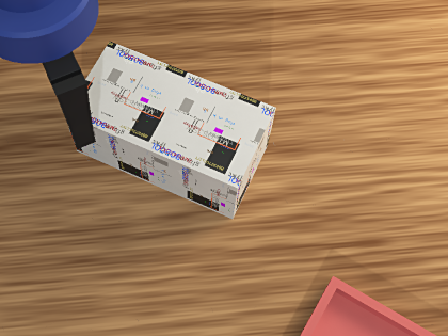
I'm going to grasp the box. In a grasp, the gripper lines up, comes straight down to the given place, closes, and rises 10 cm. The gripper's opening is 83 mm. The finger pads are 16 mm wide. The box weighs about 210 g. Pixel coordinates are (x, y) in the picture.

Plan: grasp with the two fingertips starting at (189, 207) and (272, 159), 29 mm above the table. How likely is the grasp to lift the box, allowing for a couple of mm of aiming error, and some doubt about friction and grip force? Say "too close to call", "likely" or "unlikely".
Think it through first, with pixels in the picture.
Way in: clear.
The fingers overlap it by 40 mm from their tips.
They meet a corner or a slope.
That's too steep for friction to hold.
Answer: unlikely
